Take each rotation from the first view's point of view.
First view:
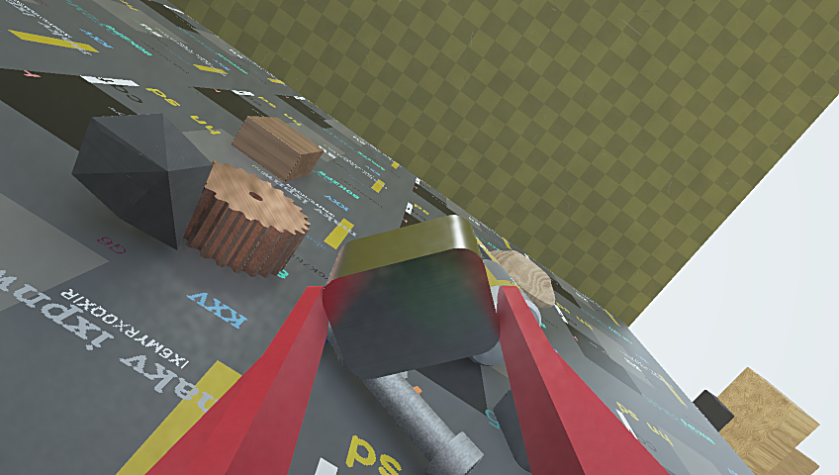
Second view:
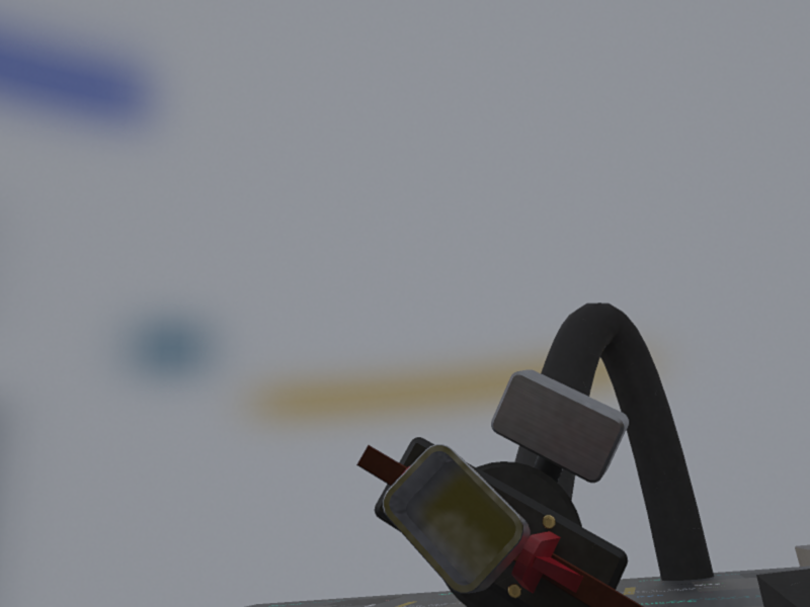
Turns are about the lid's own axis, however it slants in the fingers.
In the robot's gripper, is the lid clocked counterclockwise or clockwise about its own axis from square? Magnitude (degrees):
counterclockwise, 15°
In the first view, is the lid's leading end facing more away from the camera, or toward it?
away
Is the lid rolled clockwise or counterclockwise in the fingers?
counterclockwise
